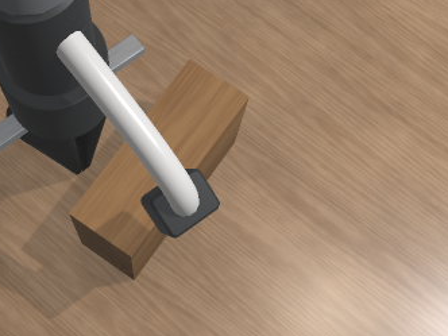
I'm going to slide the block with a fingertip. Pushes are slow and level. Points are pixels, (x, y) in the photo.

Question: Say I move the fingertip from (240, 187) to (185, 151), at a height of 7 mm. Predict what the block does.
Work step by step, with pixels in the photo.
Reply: In the photo, it goes mostly left.
The center of mass is at (160, 174). Projected to the push's height, it's at (159, 188).
The push's line passes above the center of mass.
Pushing left, above the center of mass, turns it counterclockwise.
Answer: It slides, and turns counterclockwise by about 30° (seen from above).
